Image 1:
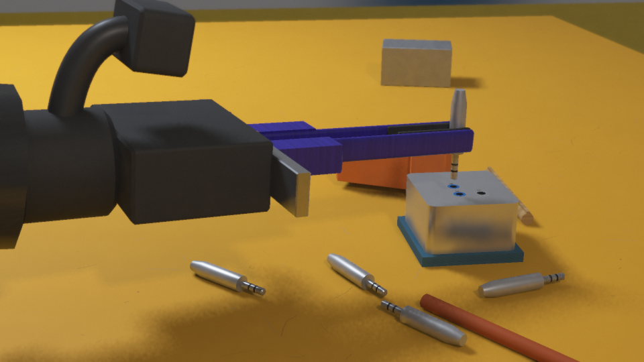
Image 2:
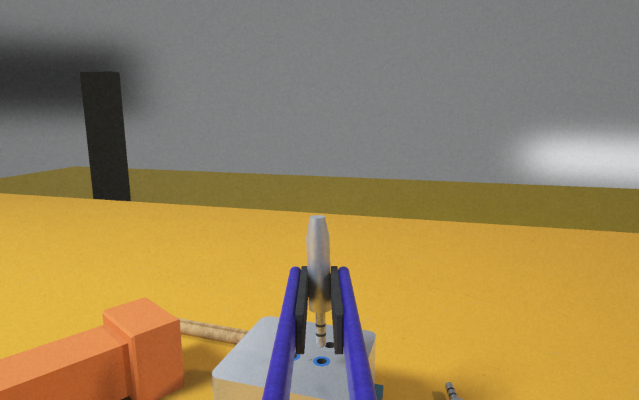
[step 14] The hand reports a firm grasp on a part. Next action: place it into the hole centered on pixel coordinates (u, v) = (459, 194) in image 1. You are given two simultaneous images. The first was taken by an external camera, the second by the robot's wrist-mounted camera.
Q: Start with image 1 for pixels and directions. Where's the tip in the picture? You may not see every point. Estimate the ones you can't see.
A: [453, 179]

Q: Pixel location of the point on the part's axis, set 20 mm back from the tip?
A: [456, 141]

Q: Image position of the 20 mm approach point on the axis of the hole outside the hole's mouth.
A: [462, 157]

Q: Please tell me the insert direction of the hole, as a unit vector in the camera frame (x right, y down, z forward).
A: [-0.01, 0.94, 0.33]

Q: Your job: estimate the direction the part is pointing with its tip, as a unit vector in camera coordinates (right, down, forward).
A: [-0.03, 0.96, 0.29]

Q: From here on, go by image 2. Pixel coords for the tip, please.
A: [321, 345]

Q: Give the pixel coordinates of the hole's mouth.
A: [321, 361]

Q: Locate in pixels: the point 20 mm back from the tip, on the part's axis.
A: [319, 291]

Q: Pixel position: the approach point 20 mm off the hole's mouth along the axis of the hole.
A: [321, 310]

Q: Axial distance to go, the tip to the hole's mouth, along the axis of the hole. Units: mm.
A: 8.6 mm

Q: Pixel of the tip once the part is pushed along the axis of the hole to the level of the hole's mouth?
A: [321, 367]

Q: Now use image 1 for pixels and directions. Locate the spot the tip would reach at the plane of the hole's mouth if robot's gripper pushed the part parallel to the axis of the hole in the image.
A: [452, 195]

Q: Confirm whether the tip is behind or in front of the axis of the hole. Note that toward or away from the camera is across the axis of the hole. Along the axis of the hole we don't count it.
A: in front

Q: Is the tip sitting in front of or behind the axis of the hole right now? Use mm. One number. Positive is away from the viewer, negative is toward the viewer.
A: -2.2

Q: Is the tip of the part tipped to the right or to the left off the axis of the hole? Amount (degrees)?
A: 0.5° left

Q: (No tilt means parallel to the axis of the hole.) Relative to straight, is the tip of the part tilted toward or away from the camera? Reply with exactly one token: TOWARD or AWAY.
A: TOWARD

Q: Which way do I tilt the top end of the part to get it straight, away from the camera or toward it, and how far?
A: Toward the camera, 2.4 degrees
